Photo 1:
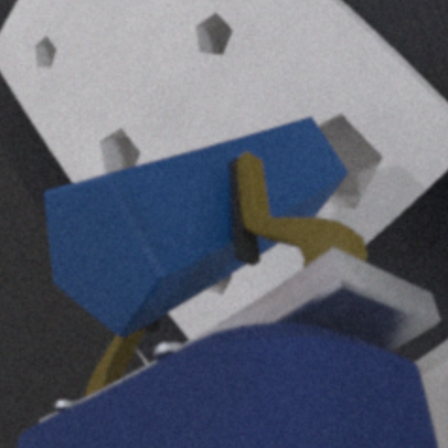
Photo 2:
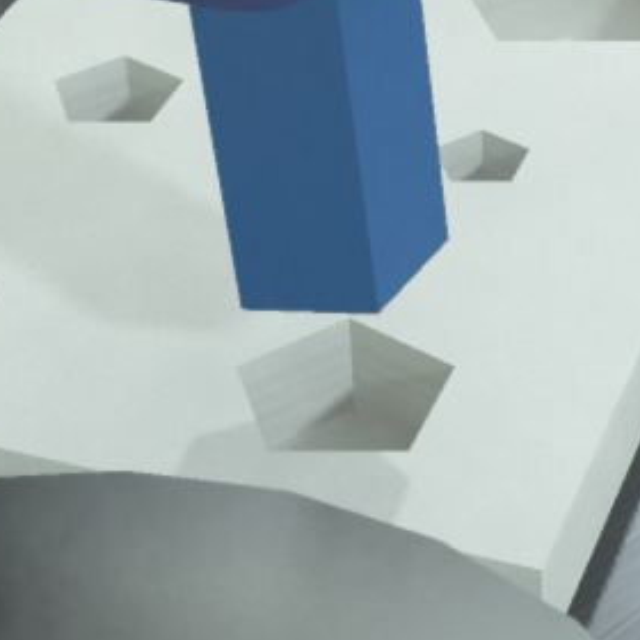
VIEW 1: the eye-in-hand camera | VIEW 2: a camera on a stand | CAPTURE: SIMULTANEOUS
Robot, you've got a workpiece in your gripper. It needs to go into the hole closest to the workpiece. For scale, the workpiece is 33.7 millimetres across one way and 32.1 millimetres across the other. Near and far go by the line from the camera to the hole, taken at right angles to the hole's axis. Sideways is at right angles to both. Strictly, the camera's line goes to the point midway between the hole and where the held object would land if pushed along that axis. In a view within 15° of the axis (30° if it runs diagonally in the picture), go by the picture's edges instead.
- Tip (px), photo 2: (333, 261)
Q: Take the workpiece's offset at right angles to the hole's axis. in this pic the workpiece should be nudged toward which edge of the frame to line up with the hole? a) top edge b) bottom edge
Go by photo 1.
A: b
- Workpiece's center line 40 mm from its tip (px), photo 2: (298, 25)
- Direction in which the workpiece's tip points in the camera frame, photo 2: [0.09, 0.82, 0.56]
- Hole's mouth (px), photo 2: (343, 389)
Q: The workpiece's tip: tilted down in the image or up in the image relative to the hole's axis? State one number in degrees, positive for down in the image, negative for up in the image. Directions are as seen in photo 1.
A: 0
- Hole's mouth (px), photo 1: (333, 163)
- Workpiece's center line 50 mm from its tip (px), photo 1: (204, 209)
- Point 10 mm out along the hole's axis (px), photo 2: (340, 337)
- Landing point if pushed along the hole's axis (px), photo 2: (338, 366)
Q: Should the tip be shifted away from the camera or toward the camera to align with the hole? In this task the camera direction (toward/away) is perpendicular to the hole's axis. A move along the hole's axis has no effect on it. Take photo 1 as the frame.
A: Toward
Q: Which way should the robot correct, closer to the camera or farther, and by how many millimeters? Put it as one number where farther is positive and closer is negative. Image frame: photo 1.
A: -4.2 mm
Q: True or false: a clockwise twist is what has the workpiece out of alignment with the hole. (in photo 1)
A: True
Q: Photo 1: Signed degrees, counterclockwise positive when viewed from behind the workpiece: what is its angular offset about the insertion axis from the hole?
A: -10
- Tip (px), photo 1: (297, 167)
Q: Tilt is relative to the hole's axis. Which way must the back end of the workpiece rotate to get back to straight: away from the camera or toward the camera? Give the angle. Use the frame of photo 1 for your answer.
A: Toward the camera, 6°
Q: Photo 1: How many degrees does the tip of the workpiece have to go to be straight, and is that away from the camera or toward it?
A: 6°, away from the camera
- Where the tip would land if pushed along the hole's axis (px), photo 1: (318, 158)
